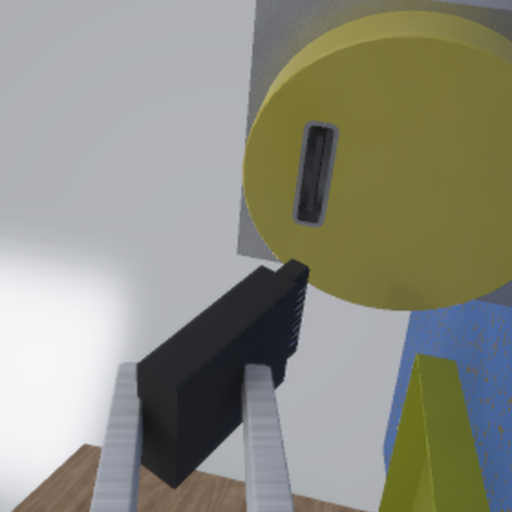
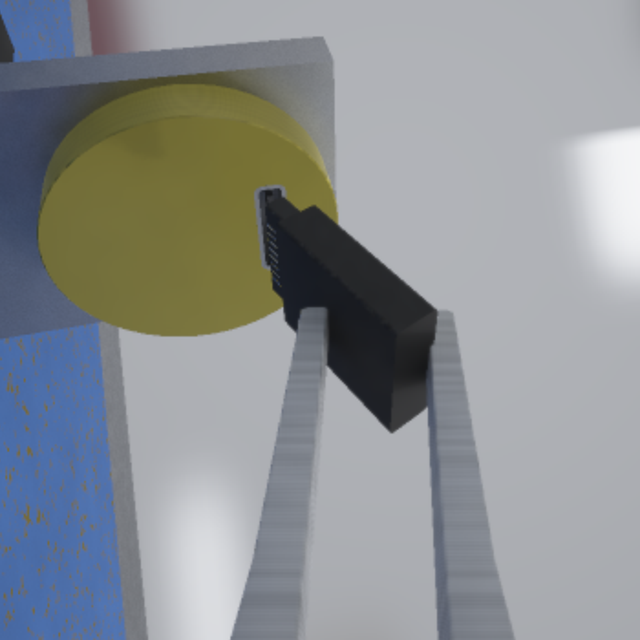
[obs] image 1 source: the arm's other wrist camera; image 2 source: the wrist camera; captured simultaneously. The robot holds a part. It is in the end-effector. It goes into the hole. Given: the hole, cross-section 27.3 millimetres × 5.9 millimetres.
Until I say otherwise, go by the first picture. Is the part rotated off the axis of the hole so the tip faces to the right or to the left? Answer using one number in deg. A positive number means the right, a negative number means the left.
25
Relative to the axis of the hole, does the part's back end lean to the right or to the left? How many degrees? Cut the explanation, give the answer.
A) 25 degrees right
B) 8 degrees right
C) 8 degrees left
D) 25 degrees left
D
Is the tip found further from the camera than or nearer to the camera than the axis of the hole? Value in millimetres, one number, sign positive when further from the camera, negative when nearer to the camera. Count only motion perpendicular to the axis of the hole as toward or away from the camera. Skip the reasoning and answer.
18.2
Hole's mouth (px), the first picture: (314, 176)
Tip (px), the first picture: (294, 306)
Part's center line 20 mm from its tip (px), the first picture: (241, 354)
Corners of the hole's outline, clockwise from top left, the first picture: (309, 124), (334, 128), (319, 224), (296, 220)
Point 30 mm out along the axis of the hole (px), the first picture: (294, 250)
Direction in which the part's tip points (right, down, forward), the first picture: [0.63, -0.46, 0.63]
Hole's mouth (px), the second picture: (273, 228)
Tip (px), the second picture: (278, 245)
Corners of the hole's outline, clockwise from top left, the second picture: (258, 190), (281, 187), (286, 263), (266, 266)
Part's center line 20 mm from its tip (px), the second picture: (330, 295)
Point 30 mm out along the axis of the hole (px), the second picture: (290, 309)
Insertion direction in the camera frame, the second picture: [-0.27, -0.61, 0.74]
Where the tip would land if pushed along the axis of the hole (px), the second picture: (262, 175)
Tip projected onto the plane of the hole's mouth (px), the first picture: (311, 238)
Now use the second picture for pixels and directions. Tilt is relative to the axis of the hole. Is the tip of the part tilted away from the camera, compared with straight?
No
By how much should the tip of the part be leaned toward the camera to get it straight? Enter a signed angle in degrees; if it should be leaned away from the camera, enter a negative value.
-3°
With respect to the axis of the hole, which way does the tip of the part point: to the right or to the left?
Left
